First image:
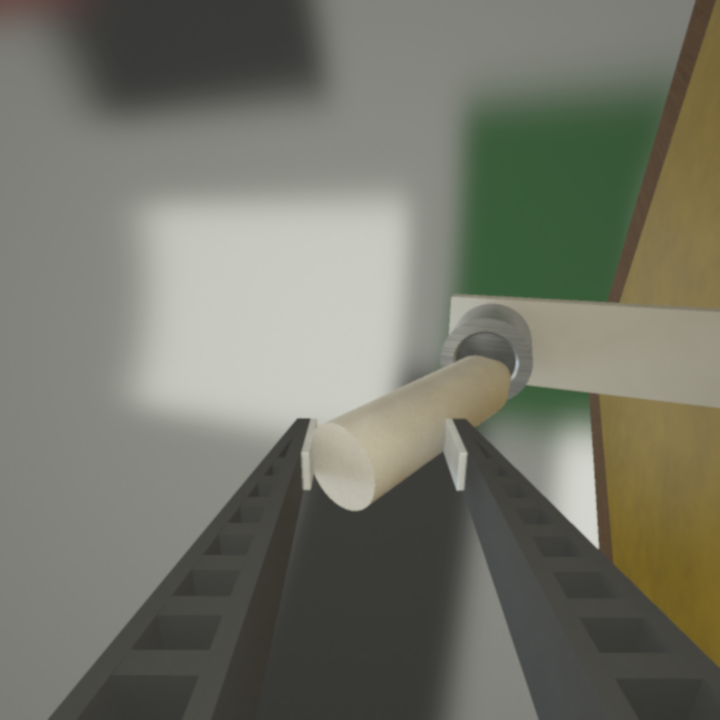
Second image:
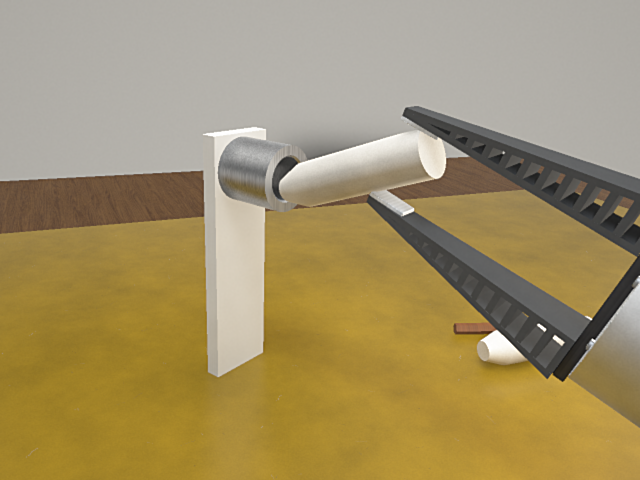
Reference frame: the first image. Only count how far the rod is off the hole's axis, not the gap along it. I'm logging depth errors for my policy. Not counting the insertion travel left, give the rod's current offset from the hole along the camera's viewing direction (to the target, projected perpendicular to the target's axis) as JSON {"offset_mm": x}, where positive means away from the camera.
{"offset_mm": 4.1}
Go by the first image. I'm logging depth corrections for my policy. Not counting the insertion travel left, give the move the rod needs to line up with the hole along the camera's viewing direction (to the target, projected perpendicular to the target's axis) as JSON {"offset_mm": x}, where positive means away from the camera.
{"offset_mm": -4.1}
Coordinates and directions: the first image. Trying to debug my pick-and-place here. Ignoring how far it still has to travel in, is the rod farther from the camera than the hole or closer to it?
Farther
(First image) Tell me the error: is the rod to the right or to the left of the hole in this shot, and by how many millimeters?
To the right, 5.6 millimeters
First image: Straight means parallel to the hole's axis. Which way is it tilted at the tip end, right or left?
right
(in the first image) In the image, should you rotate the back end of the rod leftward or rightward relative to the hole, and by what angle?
Rightward, 21.4°
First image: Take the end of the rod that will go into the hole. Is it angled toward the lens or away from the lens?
Toward the lens
